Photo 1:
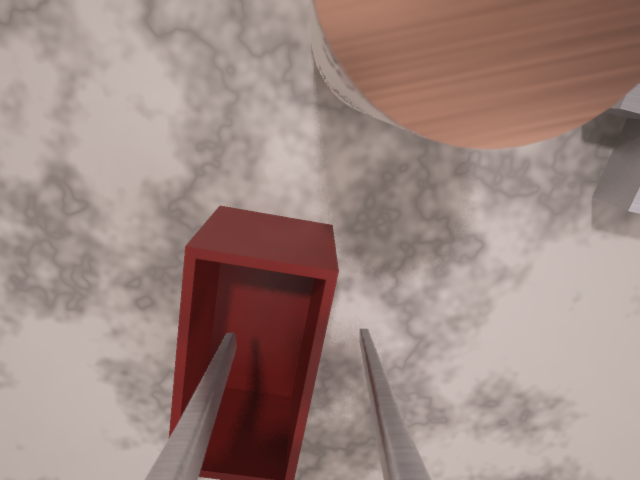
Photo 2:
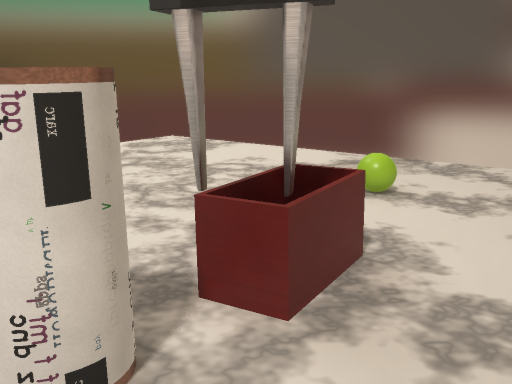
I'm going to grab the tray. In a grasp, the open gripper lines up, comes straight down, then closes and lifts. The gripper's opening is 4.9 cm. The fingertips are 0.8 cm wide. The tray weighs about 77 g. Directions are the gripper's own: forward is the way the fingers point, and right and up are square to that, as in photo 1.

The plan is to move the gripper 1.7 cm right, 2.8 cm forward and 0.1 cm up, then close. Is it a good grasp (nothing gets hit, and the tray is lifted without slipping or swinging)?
Yes
